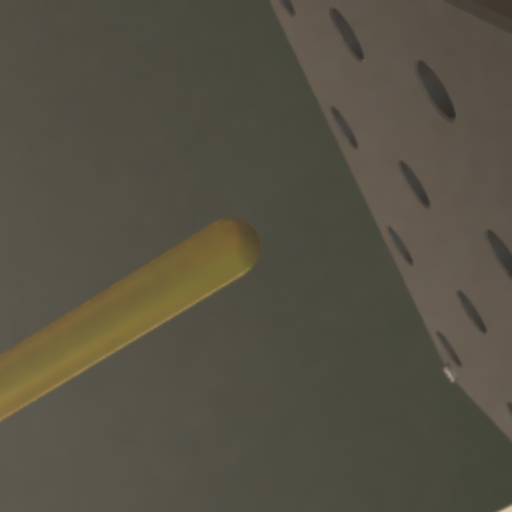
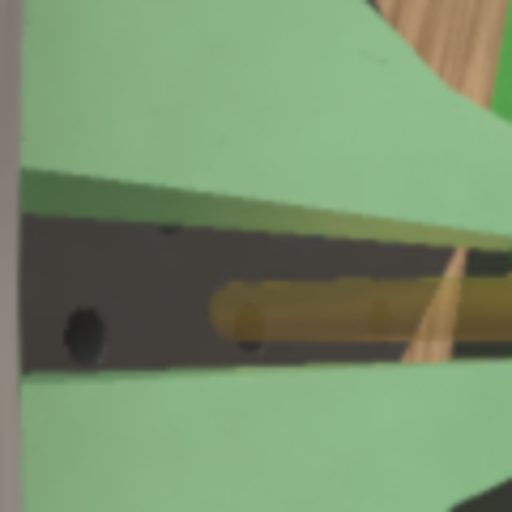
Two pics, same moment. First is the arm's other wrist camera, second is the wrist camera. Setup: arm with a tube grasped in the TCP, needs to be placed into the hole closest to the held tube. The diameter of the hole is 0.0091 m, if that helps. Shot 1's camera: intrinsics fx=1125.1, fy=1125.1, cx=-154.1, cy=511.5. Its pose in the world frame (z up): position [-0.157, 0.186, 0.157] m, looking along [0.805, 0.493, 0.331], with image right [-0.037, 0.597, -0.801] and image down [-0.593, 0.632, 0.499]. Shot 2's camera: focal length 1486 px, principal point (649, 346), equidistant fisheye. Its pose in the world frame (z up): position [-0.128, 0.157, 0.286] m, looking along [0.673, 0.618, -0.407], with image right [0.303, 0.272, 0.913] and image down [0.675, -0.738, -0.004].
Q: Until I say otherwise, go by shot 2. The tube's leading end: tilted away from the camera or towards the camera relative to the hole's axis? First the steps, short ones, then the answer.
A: Leading end at (215, 312)
30 mm back along its center line: (380, 310)
If it were straight, that would be at (385, 309)
The difference has a component of 4.5 px towards the camera
At about 4.2 px/mm, that's 4.5 / 4.2 = 1.1 mm
Its back end leans asin(1.1 / 30) = 2° that way, so its leading end points away from the camera
So: away

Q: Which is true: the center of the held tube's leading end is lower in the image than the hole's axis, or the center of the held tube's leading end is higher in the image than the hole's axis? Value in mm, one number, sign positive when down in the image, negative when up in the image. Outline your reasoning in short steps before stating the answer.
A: Leading end at (215, 312), hole at (86, 337)
Gap along the axis ≈ 27.7 mm
Pushed straight in, it lands at (84, 315)
Its miss has a component of 21.3 px up in the image
Scale that way ≈ 6.41 px/mm
Offset = 21.3 / 6.41 = 3.3 mm
So: -3.3

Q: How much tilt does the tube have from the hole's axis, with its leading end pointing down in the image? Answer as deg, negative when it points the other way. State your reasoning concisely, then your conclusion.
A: Leading end at (215, 312)
30 mm back along its center line: (380, 310)
If it were straight, that would be at (385, 309)
The difference has a component of 1.6 px down in the image
At about 7.49 px/mm, that's 1.6 / 7.49 = 0.2 mm
Its back end leans asin(0.2 / 30) = 0° that way
So: 0
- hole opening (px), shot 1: (434, 91)
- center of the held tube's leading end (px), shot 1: (255, 232)
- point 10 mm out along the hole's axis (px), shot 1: (362, 137)
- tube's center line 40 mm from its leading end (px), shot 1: (8, 382)
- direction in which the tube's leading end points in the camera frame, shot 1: [0.82, -0.49, -0.30]
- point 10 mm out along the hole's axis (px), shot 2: (131, 336)
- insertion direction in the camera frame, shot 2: [-0.91, 0.00, 0.41]
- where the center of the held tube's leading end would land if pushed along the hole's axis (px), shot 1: (449, 110)

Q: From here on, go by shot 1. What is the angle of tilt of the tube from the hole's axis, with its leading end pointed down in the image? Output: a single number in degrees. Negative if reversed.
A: +1
